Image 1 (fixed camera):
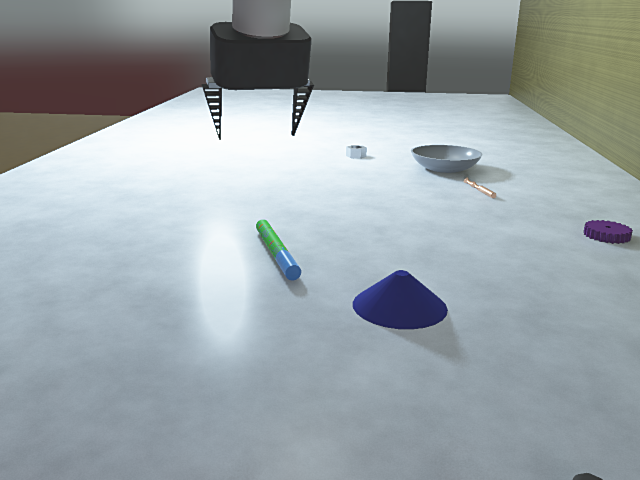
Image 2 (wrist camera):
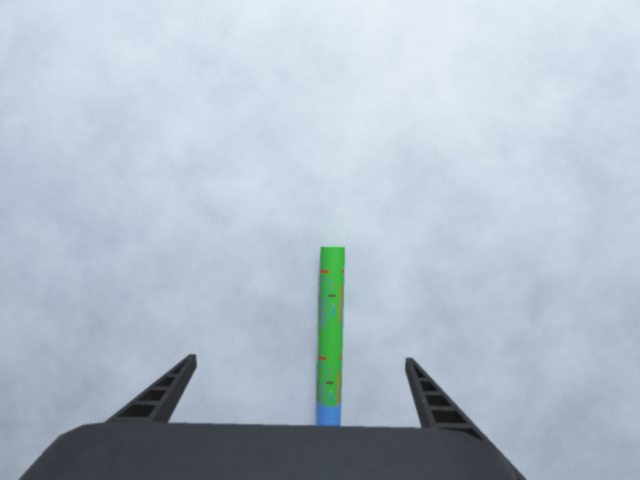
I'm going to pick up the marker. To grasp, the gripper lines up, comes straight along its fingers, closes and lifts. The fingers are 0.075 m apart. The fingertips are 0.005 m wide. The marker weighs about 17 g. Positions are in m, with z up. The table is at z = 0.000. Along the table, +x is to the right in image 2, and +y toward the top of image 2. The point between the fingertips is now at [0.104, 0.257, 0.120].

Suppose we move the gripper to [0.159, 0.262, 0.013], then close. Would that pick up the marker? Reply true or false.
false

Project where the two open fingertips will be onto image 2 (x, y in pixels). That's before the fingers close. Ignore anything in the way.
[341, 298] and [460, 300]

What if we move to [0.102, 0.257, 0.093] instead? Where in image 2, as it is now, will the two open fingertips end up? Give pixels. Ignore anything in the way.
[214, 339] and [388, 342]

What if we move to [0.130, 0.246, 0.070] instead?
[285, 350] and [439, 352]
